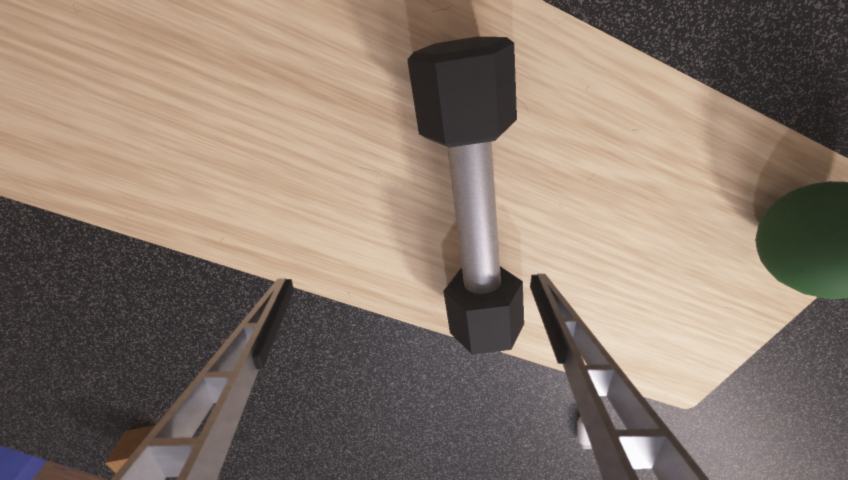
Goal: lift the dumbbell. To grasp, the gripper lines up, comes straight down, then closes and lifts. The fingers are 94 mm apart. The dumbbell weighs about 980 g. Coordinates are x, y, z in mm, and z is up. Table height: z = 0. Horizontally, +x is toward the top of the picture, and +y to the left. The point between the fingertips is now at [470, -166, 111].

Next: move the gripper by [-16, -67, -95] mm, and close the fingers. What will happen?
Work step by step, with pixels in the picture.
Open fingertips: [447, 210] and [602, 208]
Their height above the table: 16 mm
Way in: clear.
The fingers overlap it by 19 mm from their tips.
Width at the pads: 24 mm
Once gripped, the pads press on it about 5° from head-on.
Weight: about 980 g
Center of mass: [475, 214], 1 mm horizontally from the middle of where it's gripped
The pads can hold that.
Answer: It's held firmly, and lifts cleanly.
